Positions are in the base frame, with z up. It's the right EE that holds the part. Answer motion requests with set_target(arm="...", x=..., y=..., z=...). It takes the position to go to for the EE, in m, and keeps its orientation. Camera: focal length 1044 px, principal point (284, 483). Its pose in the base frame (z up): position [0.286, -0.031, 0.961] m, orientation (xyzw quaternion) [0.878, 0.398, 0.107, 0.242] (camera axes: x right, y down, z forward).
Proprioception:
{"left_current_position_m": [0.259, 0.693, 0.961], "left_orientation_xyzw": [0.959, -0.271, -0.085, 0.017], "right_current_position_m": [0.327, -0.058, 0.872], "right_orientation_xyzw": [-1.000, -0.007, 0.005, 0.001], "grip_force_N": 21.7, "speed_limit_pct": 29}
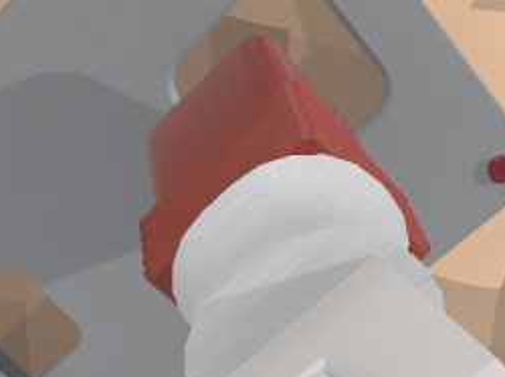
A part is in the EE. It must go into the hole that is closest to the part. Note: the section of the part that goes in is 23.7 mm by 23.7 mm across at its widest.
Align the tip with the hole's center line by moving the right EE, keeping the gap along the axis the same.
set_target(arm="right", x=0.326, y=-0.052, z=0.872)
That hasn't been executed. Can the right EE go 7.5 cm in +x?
set_target(arm="right", x=0.402, y=-0.058, z=0.872)
